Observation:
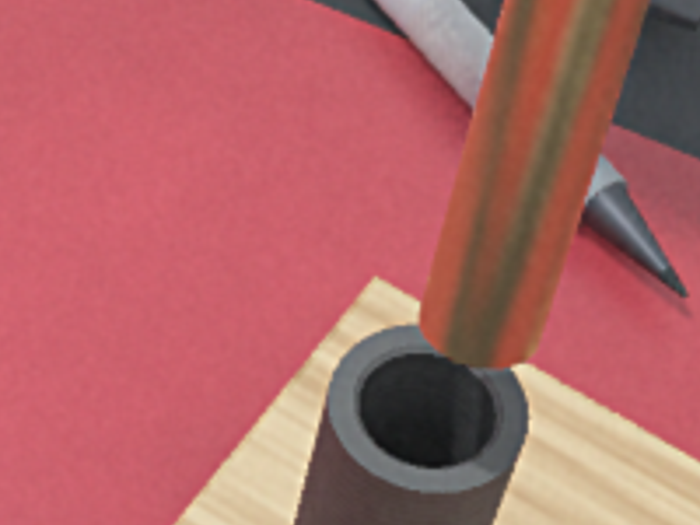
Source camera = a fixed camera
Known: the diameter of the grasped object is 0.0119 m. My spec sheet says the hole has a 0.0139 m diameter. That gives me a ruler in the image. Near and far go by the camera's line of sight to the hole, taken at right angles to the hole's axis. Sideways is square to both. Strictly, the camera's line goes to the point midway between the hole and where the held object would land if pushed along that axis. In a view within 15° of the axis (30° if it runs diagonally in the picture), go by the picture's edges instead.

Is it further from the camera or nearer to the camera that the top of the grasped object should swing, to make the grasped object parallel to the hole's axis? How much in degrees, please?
nearer, 15 degrees

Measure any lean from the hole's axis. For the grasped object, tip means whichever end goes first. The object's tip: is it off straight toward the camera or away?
Toward, by 15°.

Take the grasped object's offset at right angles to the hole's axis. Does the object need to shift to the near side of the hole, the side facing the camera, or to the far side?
near

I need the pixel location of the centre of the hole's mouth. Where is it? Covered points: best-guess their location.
[428, 406]

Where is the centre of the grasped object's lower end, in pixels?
[476, 336]

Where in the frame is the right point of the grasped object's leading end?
[524, 350]

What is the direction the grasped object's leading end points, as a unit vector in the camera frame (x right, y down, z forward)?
[-0.06, 0.73, 0.68]

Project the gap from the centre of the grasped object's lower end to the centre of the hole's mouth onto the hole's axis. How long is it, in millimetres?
12.1 mm

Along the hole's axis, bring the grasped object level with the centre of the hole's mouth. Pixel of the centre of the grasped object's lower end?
[454, 403]
